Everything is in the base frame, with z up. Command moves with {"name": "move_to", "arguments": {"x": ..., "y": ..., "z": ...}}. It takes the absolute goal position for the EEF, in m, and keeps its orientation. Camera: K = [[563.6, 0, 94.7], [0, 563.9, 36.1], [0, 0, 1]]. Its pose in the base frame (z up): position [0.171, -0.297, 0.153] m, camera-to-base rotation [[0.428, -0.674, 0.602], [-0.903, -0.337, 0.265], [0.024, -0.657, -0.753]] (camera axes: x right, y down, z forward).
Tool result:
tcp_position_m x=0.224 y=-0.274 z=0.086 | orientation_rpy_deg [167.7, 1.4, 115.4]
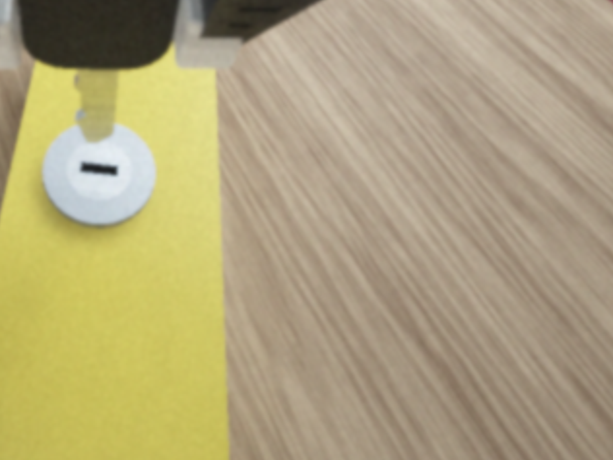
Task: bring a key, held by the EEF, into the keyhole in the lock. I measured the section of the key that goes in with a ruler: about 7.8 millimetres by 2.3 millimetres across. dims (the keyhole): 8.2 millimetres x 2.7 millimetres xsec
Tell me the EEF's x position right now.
0.224
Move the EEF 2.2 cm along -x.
{"name": "move_to", "arguments": {"x": 0.202, "y": -0.274, "z": 0.086}}
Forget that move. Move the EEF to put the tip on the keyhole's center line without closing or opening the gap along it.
{"name": "move_to", "arguments": {"x": 0.225, "y": -0.275, "z": 0.086}}
